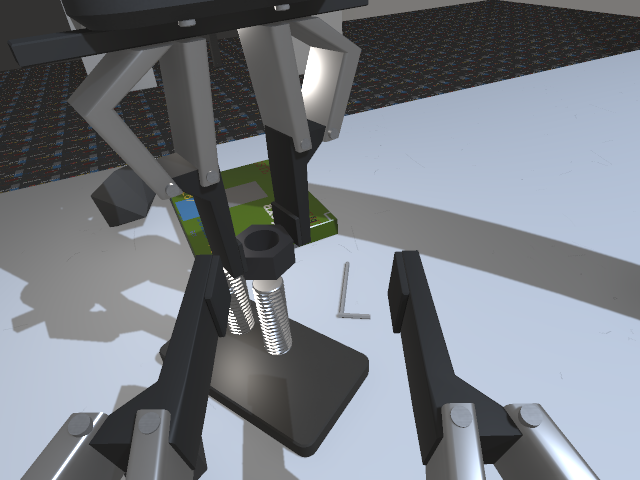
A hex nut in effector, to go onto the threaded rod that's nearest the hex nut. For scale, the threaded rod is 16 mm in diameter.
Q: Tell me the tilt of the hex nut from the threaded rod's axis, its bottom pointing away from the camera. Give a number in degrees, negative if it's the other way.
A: 0

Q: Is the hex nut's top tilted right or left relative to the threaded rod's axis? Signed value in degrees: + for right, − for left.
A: 0
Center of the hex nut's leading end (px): (265, 262)
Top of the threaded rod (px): (267, 281)
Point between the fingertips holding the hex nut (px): (262, 249)
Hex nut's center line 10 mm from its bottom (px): (262, 246)
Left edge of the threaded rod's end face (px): (253, 284)
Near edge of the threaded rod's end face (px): (269, 291)
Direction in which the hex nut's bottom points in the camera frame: [0.05, 0.80, 0.59]

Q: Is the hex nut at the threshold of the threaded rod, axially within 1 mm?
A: No
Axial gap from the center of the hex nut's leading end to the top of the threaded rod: 10.6 mm
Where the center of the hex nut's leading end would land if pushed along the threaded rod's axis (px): (268, 279)
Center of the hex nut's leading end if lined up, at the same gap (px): (264, 265)
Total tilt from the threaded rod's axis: 1°
